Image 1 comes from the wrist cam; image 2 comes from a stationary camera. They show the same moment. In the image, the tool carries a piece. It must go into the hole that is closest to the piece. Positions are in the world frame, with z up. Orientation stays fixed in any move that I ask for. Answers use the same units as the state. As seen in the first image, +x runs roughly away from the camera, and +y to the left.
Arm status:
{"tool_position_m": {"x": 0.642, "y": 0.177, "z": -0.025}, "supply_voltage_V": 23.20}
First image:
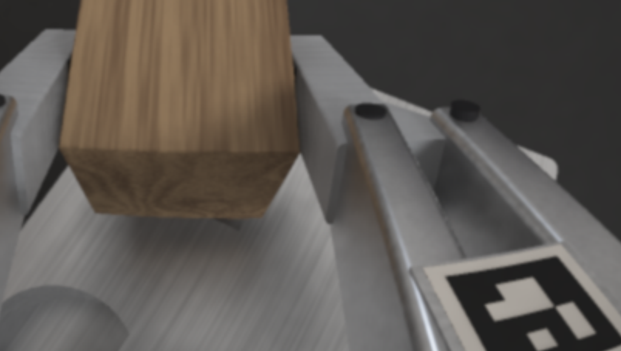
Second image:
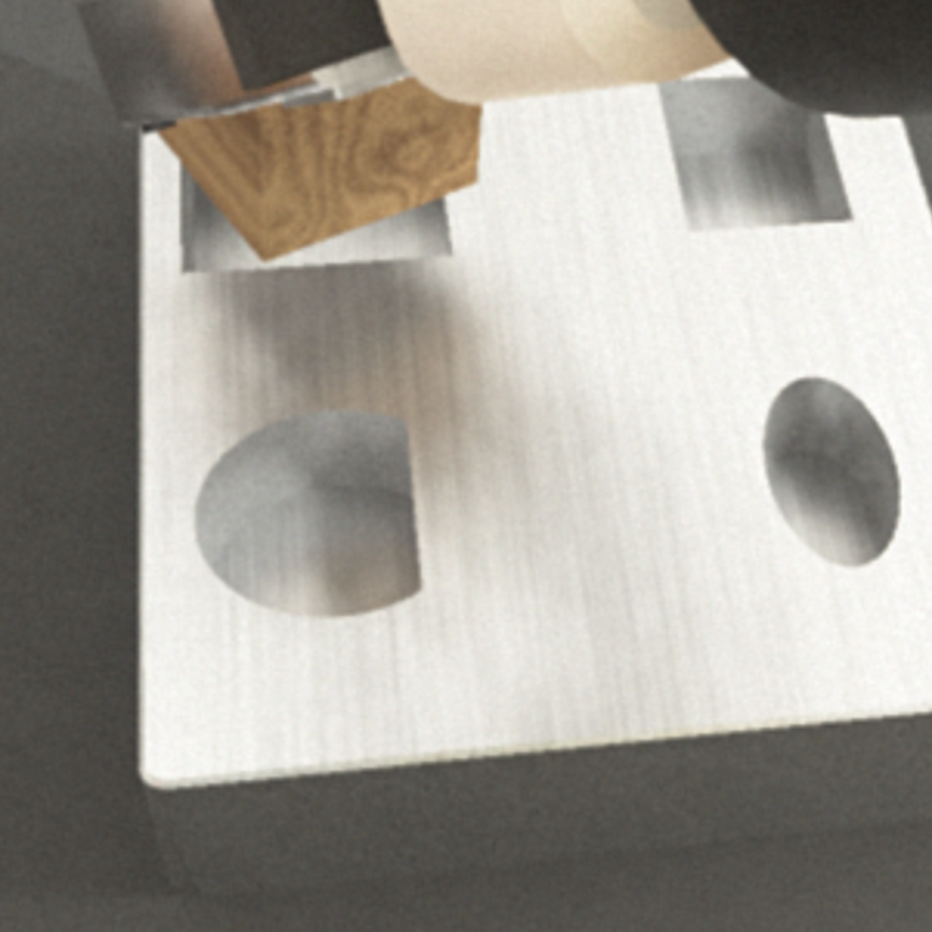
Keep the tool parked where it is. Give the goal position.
{"x": 0.642, "y": 0.177, "z": -0.025}

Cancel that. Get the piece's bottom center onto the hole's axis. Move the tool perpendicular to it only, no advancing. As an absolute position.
{"x": 0.652, "y": 0.170, "z": -0.025}
